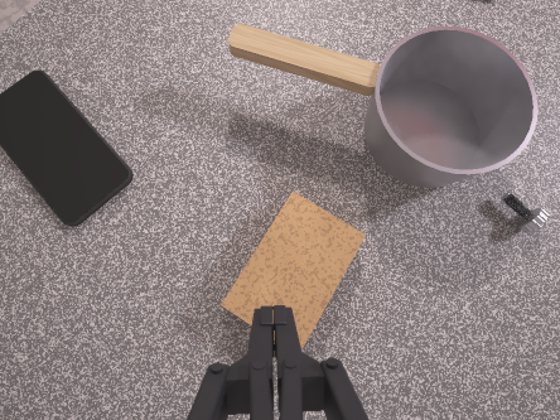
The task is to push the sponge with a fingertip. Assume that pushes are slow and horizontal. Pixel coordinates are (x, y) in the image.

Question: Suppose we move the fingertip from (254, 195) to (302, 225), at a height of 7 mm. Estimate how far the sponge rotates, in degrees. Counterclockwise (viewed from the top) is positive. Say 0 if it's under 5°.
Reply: -33

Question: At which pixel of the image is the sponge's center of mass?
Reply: (294, 270)

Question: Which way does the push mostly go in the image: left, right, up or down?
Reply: right
